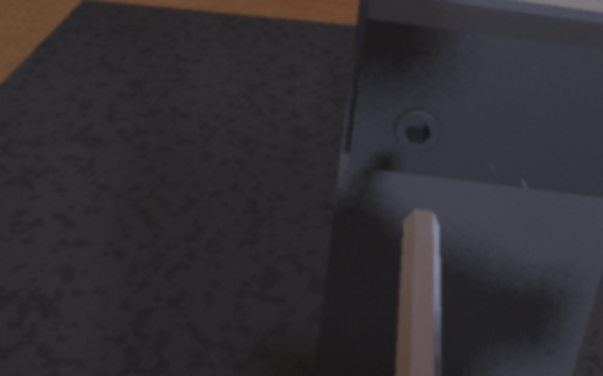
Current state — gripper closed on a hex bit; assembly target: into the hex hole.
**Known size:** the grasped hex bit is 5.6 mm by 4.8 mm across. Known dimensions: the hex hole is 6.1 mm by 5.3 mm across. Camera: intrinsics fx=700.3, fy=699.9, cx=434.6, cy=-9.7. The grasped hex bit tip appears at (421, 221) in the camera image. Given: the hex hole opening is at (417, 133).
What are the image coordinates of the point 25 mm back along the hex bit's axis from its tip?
(419, 357)
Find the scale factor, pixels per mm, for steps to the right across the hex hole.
4.6
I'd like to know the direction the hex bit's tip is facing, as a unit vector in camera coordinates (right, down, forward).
[-0.01, -0.36, 0.93]
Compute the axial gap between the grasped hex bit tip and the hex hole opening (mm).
43.6 mm
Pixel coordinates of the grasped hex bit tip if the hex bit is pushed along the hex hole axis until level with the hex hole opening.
(423, 86)
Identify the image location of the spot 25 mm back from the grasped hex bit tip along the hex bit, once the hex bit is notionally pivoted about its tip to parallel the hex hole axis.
(418, 356)
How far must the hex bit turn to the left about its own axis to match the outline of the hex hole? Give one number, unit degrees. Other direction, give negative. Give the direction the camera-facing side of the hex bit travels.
+2
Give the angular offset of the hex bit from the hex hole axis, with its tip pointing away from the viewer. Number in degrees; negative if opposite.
0
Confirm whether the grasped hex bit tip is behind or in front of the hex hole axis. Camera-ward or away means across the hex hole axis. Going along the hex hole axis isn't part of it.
in front
